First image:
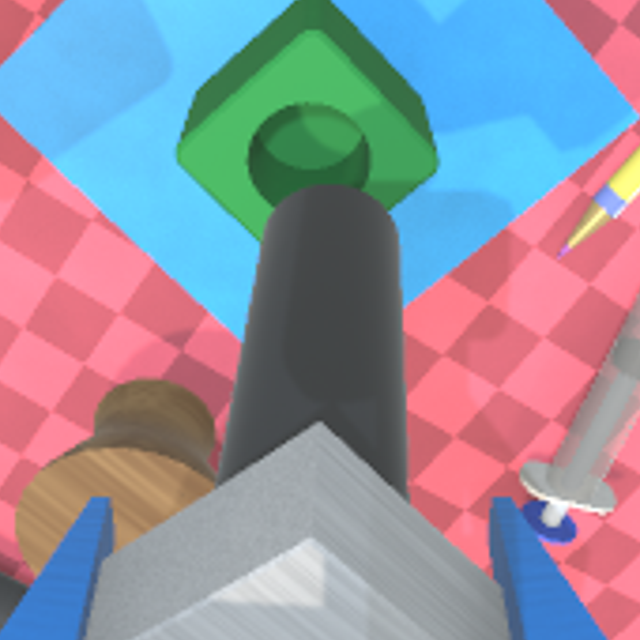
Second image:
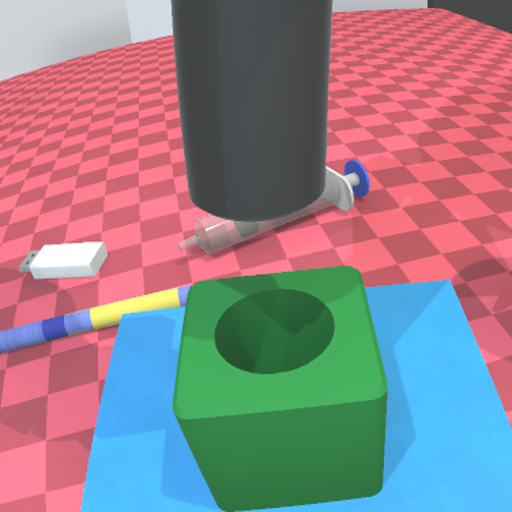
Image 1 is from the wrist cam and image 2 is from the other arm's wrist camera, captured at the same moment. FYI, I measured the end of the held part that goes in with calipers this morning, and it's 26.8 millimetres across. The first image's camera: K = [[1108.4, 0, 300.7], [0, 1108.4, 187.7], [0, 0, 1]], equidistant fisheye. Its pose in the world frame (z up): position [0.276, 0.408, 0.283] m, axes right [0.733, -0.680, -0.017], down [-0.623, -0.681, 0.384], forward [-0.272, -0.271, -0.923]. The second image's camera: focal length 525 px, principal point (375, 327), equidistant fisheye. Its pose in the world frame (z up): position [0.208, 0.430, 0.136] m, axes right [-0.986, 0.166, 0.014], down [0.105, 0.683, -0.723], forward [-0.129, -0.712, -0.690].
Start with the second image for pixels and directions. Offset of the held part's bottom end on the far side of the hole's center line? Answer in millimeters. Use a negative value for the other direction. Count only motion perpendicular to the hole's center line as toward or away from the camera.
6.9
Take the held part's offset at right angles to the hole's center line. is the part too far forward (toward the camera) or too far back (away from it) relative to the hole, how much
too far back, 6.9 mm
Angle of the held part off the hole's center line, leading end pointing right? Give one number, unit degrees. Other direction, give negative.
-4
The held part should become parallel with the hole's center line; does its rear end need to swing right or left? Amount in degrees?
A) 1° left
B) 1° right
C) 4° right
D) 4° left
D
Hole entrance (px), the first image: (309, 161)
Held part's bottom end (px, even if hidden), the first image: (331, 243)
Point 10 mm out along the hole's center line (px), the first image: (308, 178)
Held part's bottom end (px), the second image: (257, 189)
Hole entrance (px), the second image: (273, 328)
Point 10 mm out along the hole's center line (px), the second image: (268, 293)
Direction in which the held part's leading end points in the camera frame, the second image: [-0.07, 0.73, 0.68]
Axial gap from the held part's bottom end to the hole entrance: 30.7 mm
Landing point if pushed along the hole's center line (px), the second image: (273, 307)
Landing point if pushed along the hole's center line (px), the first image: (329, 183)
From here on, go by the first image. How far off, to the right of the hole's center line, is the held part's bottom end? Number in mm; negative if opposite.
4.6
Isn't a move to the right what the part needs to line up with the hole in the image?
No
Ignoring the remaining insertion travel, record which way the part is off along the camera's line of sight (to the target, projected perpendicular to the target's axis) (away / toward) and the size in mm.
Away, 5.2 mm
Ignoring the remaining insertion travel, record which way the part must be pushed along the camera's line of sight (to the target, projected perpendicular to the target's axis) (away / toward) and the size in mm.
Toward, 5.2 mm
